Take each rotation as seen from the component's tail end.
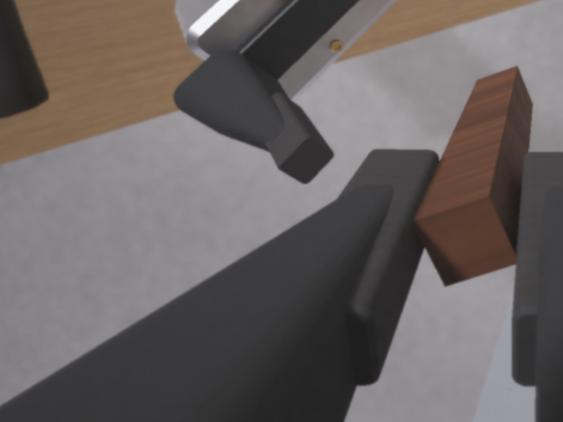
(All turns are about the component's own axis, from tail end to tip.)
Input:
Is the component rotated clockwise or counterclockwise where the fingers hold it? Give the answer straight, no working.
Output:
Counterclockwise
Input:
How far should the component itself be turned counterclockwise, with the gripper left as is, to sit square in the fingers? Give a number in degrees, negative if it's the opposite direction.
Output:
-22
